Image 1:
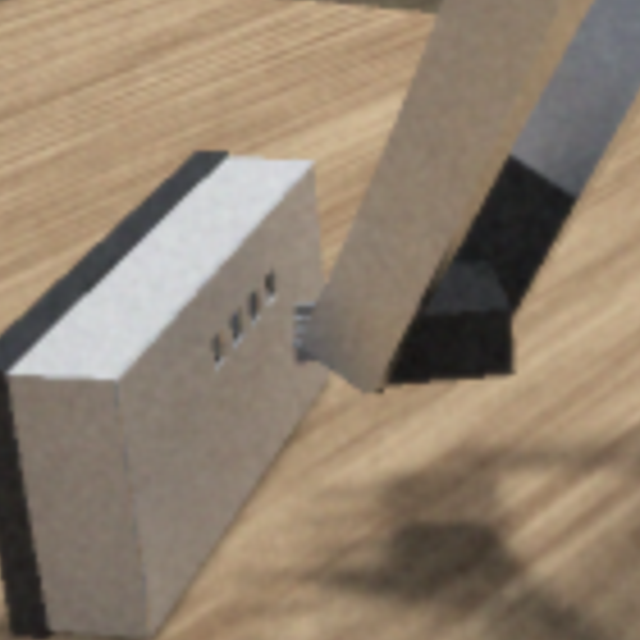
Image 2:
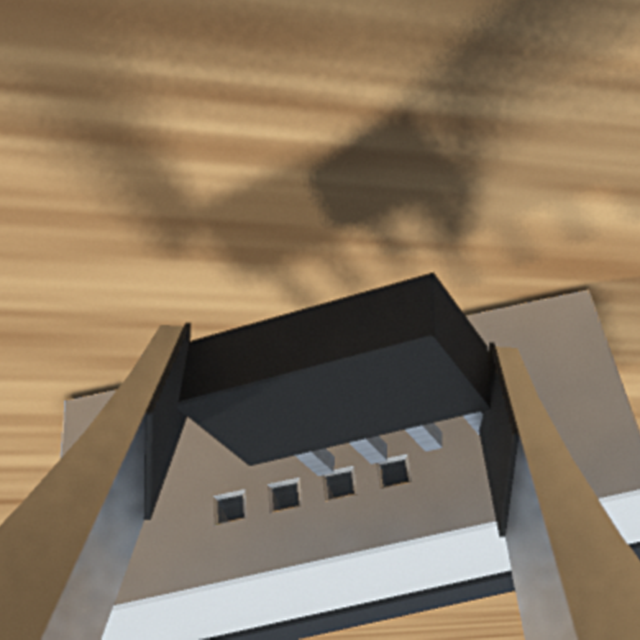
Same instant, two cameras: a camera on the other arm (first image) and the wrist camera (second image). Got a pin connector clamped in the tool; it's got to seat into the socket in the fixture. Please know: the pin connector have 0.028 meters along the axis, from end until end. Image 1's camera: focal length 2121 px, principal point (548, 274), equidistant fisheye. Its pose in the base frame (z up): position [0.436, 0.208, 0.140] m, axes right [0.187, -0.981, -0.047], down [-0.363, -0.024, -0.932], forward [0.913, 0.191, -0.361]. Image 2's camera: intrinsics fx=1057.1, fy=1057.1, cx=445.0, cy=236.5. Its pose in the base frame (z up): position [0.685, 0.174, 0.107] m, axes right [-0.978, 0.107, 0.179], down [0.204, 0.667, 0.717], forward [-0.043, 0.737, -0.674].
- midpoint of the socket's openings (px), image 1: (246, 317)
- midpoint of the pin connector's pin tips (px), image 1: (295, 332)
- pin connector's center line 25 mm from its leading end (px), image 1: (477, 317)
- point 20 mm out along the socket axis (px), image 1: (379, 321)
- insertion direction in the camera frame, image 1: [-0.98, -0.02, 0.19]
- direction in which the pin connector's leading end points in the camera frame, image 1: [-0.99, 0.08, -0.09]
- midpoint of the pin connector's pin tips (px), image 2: (406, 447)
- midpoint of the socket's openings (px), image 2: (312, 489)
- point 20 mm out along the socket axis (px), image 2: (281, 413)
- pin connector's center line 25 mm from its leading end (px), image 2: (315, 354)
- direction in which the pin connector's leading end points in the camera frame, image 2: [0.40, 0.58, 0.71]
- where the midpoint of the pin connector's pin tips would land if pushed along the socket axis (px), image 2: (418, 493)
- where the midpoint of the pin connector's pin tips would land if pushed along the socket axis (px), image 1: (209, 329)
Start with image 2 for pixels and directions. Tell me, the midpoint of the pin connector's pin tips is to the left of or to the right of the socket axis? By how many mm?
right, 14.0 mm
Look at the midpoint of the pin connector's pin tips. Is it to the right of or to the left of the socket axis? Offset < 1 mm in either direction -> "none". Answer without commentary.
right
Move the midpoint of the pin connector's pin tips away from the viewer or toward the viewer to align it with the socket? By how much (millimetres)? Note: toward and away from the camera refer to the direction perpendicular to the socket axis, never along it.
away, 6.6 mm
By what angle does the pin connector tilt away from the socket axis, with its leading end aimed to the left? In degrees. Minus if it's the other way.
-17
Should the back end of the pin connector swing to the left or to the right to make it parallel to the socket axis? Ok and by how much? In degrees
right, 17°
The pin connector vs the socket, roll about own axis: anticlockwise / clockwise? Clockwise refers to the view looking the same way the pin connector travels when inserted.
clockwise
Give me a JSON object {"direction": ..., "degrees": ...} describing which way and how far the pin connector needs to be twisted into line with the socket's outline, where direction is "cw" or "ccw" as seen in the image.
{"direction": "ccw", "degrees": 10}
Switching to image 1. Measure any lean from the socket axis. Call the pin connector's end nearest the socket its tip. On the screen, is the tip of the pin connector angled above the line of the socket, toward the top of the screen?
No
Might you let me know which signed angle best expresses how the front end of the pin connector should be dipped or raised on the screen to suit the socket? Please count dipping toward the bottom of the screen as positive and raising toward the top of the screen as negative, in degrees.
-7°
